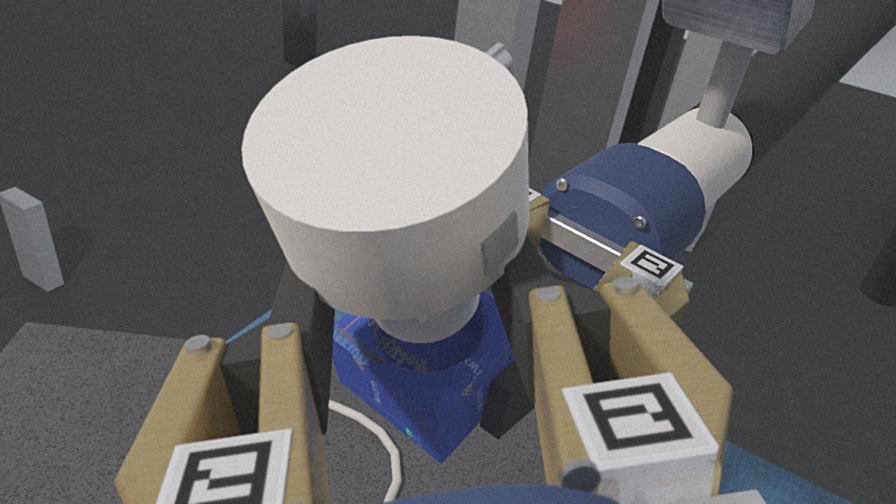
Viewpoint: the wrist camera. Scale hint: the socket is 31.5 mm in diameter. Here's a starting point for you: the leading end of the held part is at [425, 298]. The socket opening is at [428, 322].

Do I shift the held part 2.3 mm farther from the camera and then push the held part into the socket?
Not yet. That move goes the wrong way. Tilt the held part's back end 4° right and 3° farther from the camera, pivoting on its tip. Move the held part 2.3 mm closer to the camera. Then slide it straight in.
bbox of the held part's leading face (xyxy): [374, 256, 477, 343]
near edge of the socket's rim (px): [434, 369]
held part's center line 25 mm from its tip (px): [411, 240]
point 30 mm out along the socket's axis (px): [420, 250]
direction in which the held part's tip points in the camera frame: [0.11, 0.61, 0.79]
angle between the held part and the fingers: 67°

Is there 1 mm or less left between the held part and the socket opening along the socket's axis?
no
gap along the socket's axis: 8.2 mm
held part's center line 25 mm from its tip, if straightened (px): [418, 235]
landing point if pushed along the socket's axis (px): [427, 315]
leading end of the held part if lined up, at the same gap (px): [426, 304]
